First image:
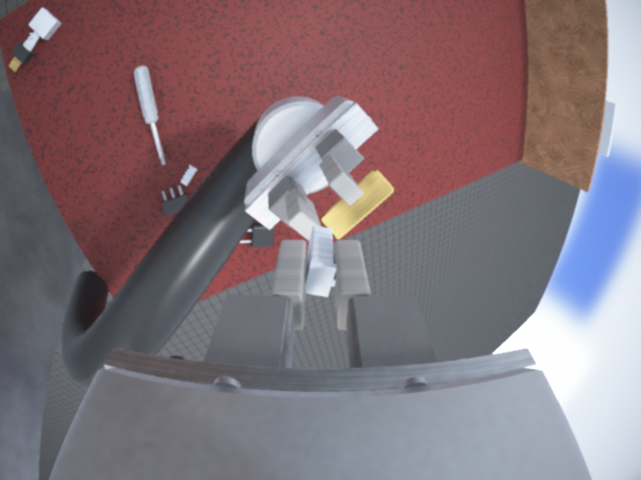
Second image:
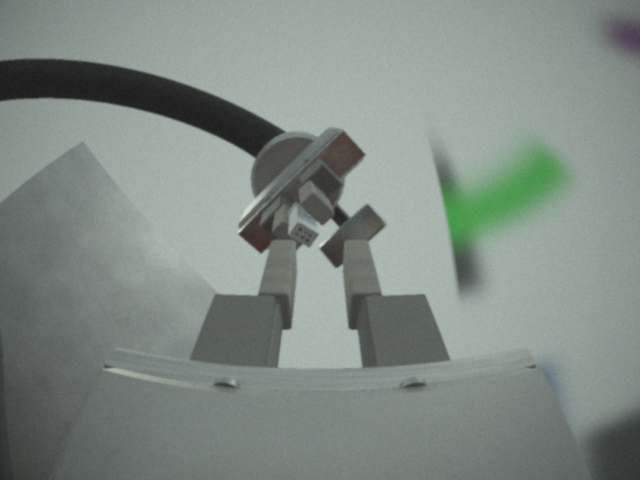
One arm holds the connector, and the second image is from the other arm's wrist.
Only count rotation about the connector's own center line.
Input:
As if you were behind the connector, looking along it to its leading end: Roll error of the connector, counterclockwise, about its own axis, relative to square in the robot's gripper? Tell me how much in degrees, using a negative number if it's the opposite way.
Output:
-12
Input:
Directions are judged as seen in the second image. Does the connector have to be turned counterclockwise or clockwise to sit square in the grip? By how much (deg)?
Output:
Clockwise, 12°
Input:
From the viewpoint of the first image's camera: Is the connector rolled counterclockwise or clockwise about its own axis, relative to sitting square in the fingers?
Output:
Clockwise
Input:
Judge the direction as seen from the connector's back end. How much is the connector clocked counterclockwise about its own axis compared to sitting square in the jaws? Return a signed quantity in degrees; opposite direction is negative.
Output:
-12
